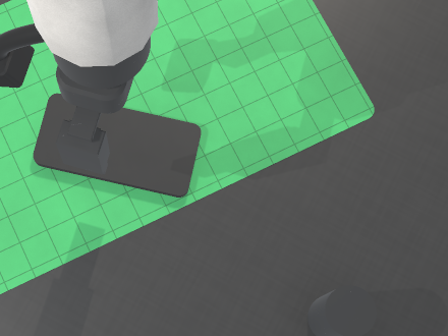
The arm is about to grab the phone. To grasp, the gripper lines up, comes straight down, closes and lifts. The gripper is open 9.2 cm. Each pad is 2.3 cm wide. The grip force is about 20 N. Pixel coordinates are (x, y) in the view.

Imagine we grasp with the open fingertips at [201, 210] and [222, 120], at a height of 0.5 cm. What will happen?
The fingers miss it, and close on air.
